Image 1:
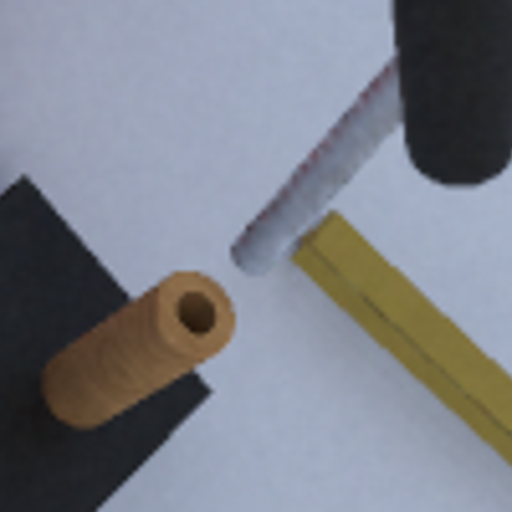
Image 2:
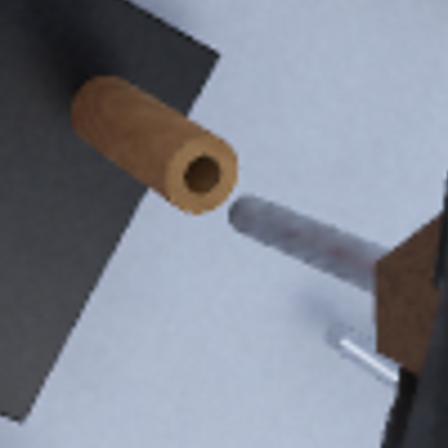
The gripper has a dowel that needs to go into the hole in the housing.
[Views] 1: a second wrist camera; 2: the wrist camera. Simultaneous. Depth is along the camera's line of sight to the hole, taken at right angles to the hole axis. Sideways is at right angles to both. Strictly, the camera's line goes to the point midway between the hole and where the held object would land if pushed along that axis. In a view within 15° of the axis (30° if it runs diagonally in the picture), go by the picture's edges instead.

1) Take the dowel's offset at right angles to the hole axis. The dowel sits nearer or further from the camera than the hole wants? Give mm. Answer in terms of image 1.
Nearer, 1.3 mm.

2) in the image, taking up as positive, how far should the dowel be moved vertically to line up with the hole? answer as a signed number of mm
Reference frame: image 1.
-2.2 mm

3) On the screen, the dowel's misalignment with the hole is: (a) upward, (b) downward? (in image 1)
(a) upward

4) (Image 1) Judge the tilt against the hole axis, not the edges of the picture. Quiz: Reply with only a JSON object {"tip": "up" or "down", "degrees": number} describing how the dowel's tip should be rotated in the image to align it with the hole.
{"tip": "up", "degrees": 9.7}

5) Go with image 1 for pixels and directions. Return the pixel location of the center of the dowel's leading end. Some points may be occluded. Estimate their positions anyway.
(250, 256)

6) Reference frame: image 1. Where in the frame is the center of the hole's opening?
(196, 312)

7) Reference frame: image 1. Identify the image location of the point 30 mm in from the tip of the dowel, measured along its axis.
(367, 124)

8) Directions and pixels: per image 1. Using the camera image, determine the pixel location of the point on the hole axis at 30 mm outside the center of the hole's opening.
(314, 236)

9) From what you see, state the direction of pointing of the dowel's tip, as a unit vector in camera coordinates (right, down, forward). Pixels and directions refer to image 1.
[-0.53, 0.59, 0.61]

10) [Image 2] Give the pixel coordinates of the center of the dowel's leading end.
(247, 214)

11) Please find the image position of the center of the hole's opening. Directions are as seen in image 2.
(202, 175)

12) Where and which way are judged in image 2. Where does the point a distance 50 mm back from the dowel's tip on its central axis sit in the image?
(425, 290)

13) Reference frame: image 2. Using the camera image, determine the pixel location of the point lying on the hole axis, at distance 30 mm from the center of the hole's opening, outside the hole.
(303, 240)

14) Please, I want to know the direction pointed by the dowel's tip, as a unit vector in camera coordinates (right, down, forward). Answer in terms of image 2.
[-0.49, -0.12, 0.86]

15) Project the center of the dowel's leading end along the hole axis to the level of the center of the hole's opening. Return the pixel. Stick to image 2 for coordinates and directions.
(187, 174)

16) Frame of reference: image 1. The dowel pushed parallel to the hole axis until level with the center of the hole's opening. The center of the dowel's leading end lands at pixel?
(180, 303)
